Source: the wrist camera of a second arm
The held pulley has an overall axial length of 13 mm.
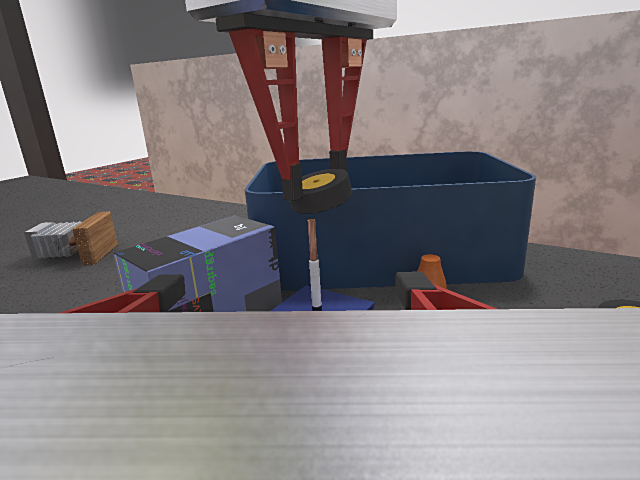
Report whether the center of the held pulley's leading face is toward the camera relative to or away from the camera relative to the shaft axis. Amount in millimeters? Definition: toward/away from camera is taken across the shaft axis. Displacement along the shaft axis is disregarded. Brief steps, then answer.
Bottom at [321, 200], shaft at [311, 219]
Gap along the axis ≈ 9.9 mm
Pushed straight on, it lands at [322, 214]
Its miss has a component of 4.6 px away from the camera
Scale that way ≈ 0.46 px/mm
Offset = 4.6 / 0.46 = 10.0 mm
=> Away, 10.0 mm
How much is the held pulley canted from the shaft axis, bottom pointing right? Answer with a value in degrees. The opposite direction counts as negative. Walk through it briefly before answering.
Bottom at [321, 200]
10 mm back along its center line: [317, 186]
If it were straight, that would be at [321, 185]
The difference has a component of 3.2 px left
At about 1.55 px/mm, that's 3.2 / 1.55 = 2.1 mm
Its top leans asin(2.1 / 10) = 12° that way, so its bottom points right
=> 12
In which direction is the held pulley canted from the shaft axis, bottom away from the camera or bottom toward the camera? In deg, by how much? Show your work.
If it were straight, the held pulley would be seen about 75° from end-on
It's seen about 70° from end-on
Its top leans 75 - 70 = 5° toward the camera, so its bottom points away from the camera
=> Away, 5°
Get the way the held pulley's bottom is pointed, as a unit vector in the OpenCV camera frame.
[0.26, 0.87, 0.43]
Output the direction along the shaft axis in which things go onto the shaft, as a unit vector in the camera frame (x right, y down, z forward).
[0.05, 0.93, 0.35]
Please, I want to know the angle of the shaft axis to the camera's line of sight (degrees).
72°
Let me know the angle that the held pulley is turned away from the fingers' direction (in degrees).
13°
